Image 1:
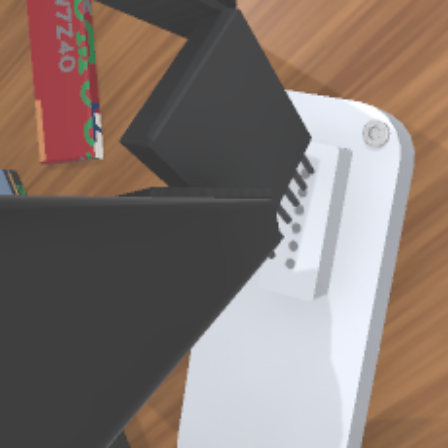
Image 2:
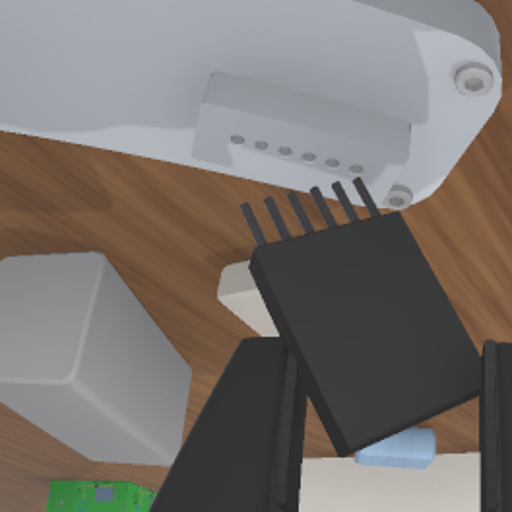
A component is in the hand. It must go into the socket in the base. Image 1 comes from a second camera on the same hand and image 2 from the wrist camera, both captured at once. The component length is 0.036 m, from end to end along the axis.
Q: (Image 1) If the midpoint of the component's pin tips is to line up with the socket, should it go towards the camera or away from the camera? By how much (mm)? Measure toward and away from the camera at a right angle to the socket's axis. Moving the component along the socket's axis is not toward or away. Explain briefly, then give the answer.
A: Image 1: tip at x=292, y=211, socket at x=297, y=219
Image 2: tip at x=302, y=191, socket at x=297, y=155
Let g be the gap along the axis, d the offset away from image 1's camera, and s the offset downward in image 1
s ≈ -1.4 mm
In image 1 it looks 0.7 mm out along the axis: 0.48 g + 0.88 d + 0.01 s = 0.7
In image 2 it looks 4.9 mm out along the axis: 0.76 g - 0.64 d + 0.11 s = 4.9
Solving: g = 5.0 mm, d = -1.9 mm
=> 1.9 mm away
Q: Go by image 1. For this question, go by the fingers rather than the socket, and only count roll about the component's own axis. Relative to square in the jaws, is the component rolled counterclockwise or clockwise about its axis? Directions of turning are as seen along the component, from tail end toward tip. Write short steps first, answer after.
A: Across its tip, its midline runs from x=270, y=257 to x=312, y=169
Square in the fingers, that would run from x=292, y=258 to x=292, y=169
So it's rolled about 25° clockwise
=> clockwise
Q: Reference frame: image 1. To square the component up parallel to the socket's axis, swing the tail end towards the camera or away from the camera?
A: away
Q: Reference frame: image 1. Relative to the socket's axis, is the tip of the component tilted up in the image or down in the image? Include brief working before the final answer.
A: Tip at x=292, y=211
30 mm back along its center line: x=205, y=100
If it were straight, that would be at x=170, y=220
The difference has a component of 120.4 px up in the image
At about 7.98 px/mm, that's 120.4 / 7.98 = 15.1 mm
Its tail end leans asin(15.1 / 30) = 30° that way, so its tip points down in the image
=> down
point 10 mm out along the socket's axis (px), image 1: x=268, y=222
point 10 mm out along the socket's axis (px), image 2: x=286, y=211
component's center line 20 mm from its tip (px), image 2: x=364, y=313
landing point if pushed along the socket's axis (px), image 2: x=307, y=164
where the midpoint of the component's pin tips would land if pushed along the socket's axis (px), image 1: x=305, y=210
